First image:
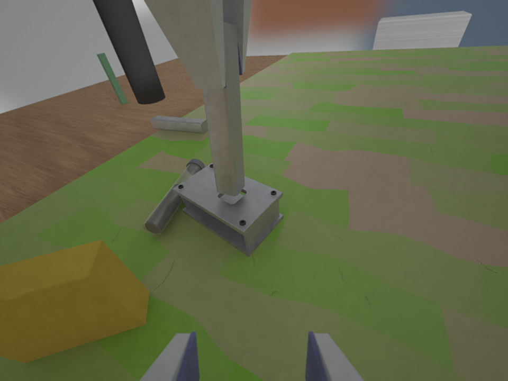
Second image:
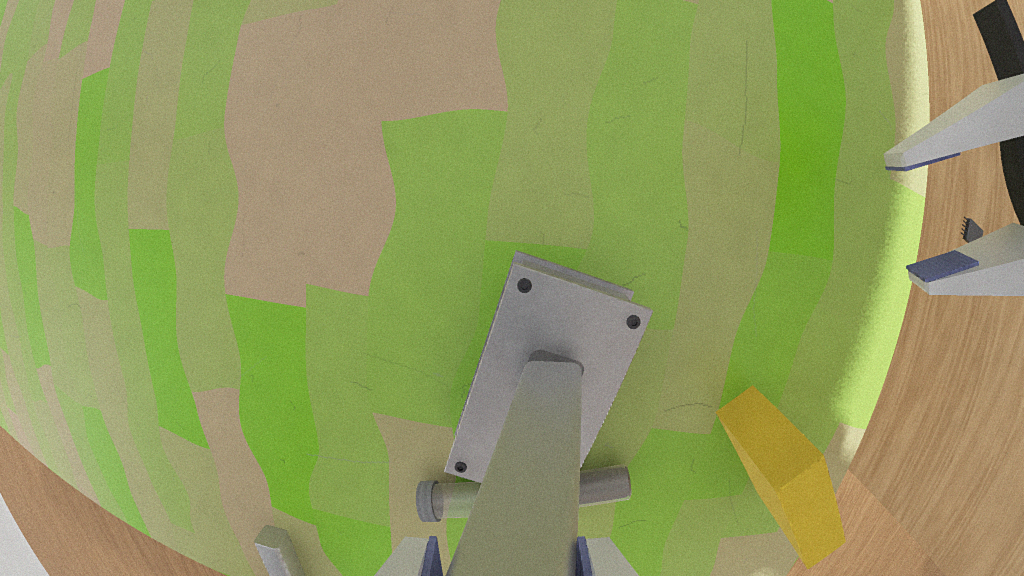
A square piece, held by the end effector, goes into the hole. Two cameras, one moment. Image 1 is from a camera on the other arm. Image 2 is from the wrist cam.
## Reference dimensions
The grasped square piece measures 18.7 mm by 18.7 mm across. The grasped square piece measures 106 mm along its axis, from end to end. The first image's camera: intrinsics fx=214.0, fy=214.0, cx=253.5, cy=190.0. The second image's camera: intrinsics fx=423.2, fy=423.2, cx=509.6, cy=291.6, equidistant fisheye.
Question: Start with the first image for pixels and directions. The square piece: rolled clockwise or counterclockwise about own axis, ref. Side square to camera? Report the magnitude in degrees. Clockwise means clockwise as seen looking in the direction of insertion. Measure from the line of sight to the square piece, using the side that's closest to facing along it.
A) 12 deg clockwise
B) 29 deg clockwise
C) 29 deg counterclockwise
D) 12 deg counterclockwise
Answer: B
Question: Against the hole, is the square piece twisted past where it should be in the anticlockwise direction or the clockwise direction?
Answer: anticlockwise
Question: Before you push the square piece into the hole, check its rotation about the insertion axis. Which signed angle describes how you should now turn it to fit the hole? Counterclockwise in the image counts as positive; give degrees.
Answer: -18°
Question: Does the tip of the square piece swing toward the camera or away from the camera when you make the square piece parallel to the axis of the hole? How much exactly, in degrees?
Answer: Away, 5 deg
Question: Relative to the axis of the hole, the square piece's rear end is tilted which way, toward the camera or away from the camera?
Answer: Away
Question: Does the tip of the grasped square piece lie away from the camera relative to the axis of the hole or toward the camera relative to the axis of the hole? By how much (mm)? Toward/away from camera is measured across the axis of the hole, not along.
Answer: 0 mm
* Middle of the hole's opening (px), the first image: (232,194)
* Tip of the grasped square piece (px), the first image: (231,188)
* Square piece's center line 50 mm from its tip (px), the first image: (225,127)
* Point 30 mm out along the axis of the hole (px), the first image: (225,163)
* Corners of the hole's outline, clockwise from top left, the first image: (215,196), (231,183), (248,191), (232,205)
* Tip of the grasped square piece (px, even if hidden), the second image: (551,387)
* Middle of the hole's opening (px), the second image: (550,380)
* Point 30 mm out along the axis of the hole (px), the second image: (556,426)
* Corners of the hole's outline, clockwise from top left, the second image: (533,346), (587,363), (566,411), (514,395)
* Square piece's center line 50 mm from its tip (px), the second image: (535,477)
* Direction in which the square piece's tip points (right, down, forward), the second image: [0.16, -0.19, 0.97]
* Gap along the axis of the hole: 6 mm
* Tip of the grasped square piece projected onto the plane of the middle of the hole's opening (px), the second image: (551,379)
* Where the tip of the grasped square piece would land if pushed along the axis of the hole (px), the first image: (232,194)
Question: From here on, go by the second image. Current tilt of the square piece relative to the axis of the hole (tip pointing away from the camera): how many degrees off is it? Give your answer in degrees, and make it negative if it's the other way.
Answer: 3
